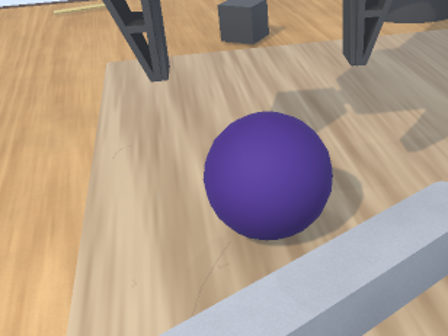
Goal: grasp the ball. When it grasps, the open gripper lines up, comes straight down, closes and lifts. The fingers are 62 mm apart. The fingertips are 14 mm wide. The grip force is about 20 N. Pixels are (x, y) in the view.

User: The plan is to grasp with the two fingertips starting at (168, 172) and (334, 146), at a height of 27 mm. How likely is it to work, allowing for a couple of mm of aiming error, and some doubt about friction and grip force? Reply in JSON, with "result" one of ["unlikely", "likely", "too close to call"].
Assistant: {"result": "likely"}
